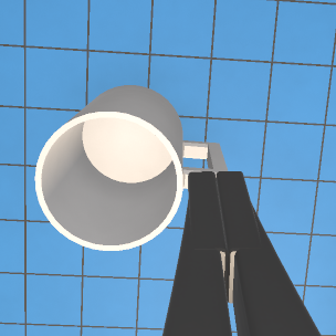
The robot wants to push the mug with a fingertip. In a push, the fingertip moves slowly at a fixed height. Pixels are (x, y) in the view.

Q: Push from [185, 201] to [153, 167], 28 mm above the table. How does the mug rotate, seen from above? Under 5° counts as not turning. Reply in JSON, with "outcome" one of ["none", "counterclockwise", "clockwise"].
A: {"outcome": "none"}
